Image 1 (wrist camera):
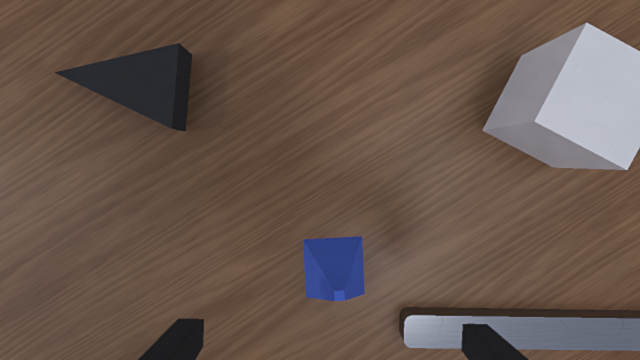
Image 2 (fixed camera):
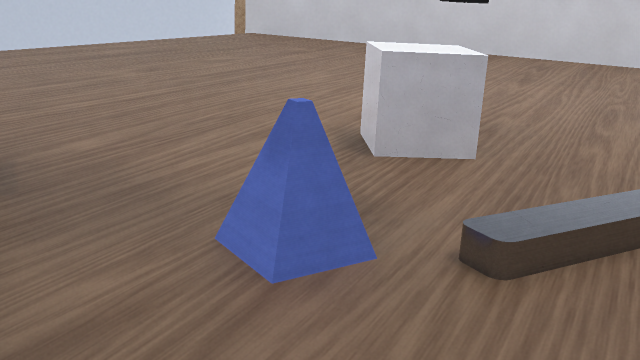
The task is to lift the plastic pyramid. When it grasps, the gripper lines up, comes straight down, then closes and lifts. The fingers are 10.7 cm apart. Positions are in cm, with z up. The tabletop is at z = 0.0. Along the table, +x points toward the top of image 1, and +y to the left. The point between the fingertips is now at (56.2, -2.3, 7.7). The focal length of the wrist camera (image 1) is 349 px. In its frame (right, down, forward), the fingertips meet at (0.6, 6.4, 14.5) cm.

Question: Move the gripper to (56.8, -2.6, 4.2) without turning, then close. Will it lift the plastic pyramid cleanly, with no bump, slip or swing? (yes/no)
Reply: yes

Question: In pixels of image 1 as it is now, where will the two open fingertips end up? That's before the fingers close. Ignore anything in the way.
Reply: (231, 287) and (438, 291)

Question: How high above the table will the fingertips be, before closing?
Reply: 4.2 cm
